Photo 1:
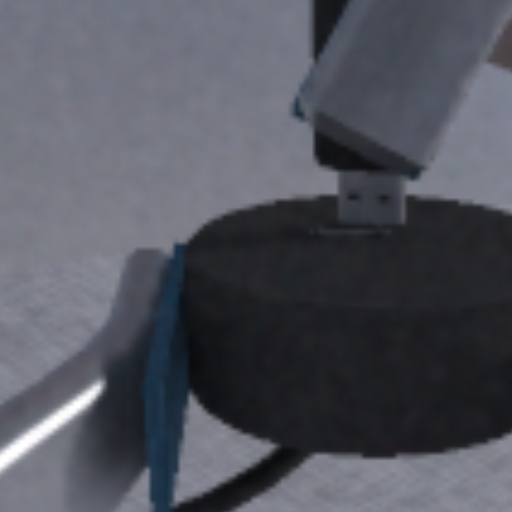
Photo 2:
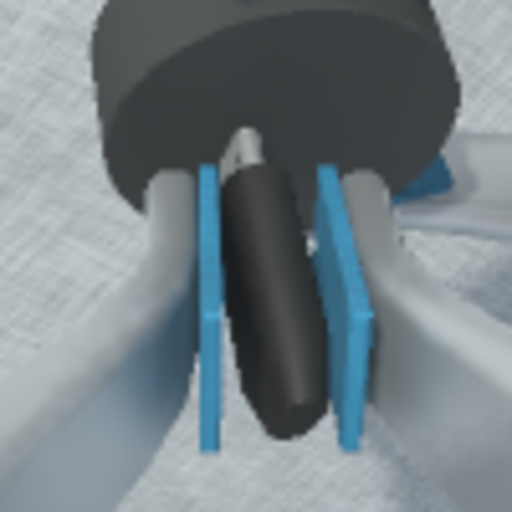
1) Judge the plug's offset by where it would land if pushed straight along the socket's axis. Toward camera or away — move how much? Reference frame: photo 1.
1.8 mm toward the camera.
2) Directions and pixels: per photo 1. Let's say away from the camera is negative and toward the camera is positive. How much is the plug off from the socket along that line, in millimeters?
-1.8 mm
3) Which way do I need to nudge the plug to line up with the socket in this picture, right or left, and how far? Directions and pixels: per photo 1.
Left, 2.6 mm
